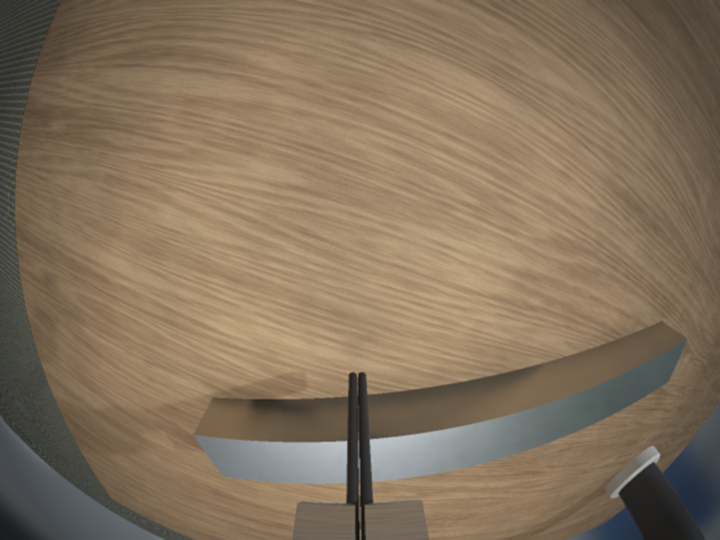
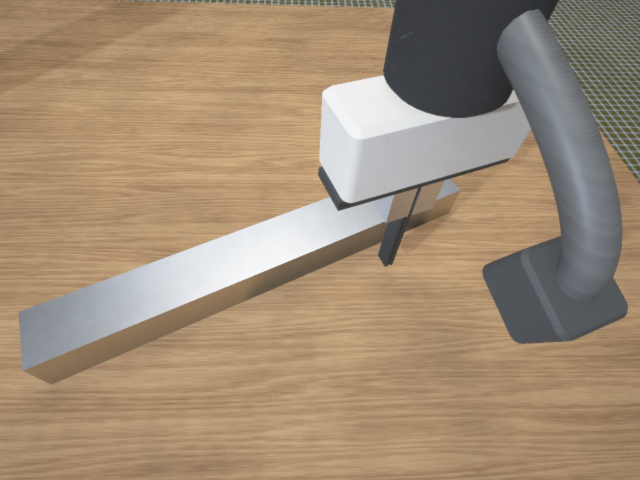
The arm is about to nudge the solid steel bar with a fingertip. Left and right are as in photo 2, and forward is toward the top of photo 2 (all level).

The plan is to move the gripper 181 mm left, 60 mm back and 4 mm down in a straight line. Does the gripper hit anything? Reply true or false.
true
